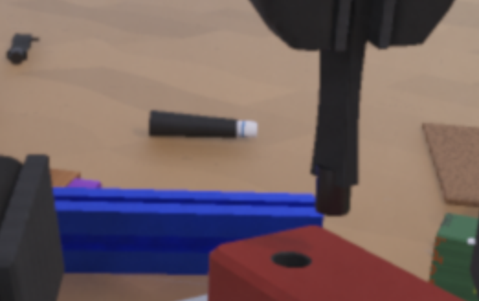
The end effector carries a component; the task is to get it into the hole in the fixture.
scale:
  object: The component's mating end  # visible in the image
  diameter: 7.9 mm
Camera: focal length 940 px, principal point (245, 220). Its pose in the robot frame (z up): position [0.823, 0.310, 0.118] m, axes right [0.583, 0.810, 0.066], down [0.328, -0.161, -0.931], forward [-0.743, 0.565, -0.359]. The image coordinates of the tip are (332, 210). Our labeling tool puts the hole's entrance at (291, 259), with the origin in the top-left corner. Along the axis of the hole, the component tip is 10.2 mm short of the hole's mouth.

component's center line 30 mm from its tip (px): (340, 76)
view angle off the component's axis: 69°
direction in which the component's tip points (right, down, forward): [-0.02, 0.93, 0.37]
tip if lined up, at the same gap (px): (295, 216)
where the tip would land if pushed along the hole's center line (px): (327, 253)

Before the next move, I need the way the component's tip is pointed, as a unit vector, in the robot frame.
[0.02, 0.04, -1.00]

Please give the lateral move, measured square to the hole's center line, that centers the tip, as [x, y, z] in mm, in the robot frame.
[-0.9, -9.7, 0.0]

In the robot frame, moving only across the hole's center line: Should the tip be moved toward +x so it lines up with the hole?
no

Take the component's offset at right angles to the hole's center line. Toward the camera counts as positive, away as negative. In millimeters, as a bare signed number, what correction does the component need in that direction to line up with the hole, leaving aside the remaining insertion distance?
5.7

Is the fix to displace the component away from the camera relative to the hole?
No
